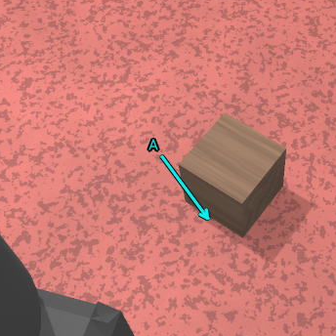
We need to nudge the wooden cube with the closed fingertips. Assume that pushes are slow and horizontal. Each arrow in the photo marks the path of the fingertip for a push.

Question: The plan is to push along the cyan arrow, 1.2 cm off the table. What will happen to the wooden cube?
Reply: It slides, and turns counterclockwise by about 50° (seen from above).
